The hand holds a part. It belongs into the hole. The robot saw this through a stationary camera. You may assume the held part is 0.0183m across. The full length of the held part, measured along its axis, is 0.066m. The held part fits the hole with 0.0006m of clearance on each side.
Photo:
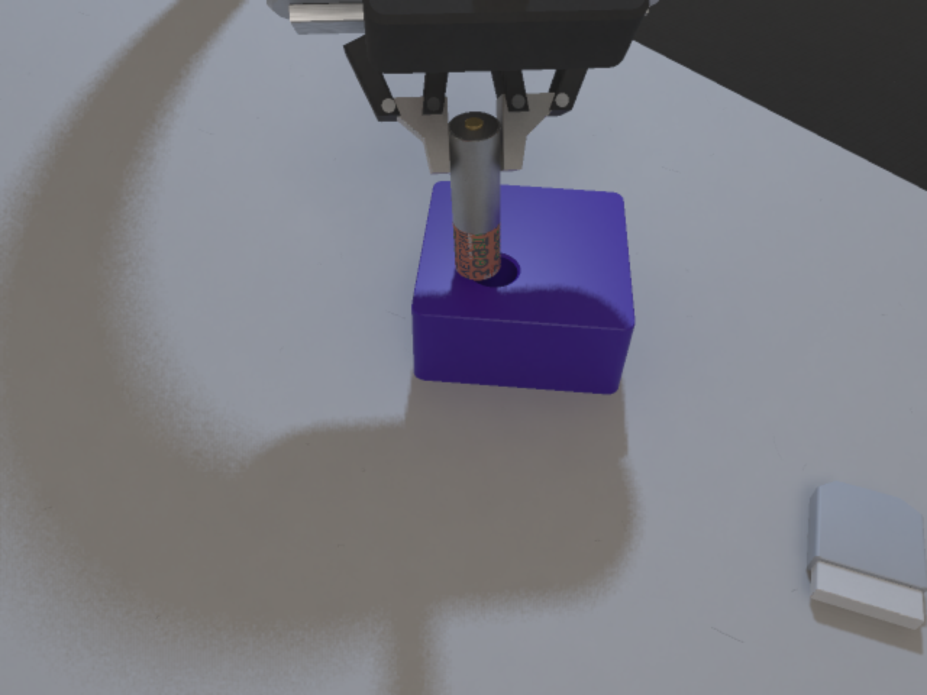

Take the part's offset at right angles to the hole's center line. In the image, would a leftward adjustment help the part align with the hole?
No

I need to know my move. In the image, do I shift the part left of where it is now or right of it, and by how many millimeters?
Right of it, 6.6 mm

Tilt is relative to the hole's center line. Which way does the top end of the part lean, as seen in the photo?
Left

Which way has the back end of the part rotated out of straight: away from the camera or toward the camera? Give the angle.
Toward the camera, 2°
